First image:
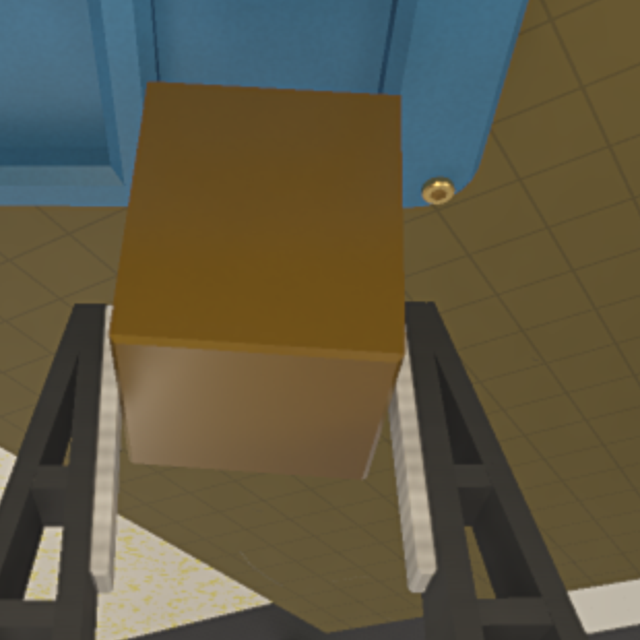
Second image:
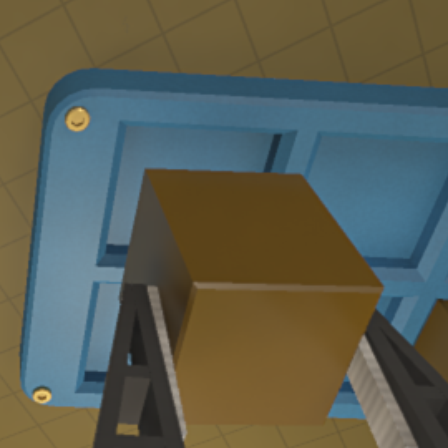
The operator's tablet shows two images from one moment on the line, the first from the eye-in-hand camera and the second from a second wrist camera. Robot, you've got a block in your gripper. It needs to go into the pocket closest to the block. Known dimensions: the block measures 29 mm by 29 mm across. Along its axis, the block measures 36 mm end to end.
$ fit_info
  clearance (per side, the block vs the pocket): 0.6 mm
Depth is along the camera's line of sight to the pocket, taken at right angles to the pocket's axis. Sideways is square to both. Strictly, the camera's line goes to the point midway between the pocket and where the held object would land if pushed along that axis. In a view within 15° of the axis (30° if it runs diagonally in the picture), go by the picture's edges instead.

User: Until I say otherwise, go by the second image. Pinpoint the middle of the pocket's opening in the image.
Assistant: (190, 202)

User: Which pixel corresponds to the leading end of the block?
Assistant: (204, 237)

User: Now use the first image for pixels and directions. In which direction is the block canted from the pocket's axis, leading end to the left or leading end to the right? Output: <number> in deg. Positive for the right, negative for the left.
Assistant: 4

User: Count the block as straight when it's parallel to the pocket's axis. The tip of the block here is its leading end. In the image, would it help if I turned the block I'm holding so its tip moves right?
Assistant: No

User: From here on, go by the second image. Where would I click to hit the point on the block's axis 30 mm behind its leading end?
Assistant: (253, 338)

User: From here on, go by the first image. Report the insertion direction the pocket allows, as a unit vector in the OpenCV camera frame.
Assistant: [0.02, -0.85, 0.52]

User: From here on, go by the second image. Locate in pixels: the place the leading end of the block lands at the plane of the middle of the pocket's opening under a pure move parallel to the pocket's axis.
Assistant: (192, 202)

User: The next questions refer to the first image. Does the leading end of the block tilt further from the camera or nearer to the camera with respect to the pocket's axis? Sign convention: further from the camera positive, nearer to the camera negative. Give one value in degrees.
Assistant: -1

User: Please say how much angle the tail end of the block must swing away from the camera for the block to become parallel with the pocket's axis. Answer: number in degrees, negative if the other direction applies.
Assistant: -1

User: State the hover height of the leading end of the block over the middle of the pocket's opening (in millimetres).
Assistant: 12 mm

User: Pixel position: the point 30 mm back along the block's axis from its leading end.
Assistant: (253, 373)

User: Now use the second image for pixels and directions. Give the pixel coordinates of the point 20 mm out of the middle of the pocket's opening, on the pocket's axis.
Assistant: (210, 260)

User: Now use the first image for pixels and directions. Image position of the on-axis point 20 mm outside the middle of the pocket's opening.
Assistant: (271, 214)

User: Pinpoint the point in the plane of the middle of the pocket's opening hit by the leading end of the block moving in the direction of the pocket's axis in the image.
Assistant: (267, 99)

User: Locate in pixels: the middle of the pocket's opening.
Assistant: (270, 99)

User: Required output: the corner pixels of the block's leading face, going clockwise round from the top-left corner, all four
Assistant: (153, 81), (394, 94), (363, 242), (163, 230)

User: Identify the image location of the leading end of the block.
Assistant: (267, 169)

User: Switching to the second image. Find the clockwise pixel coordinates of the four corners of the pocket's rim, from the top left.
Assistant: (128, 130), (285, 138), (246, 266), (105, 259)

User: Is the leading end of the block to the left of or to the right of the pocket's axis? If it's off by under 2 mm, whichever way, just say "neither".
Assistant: neither
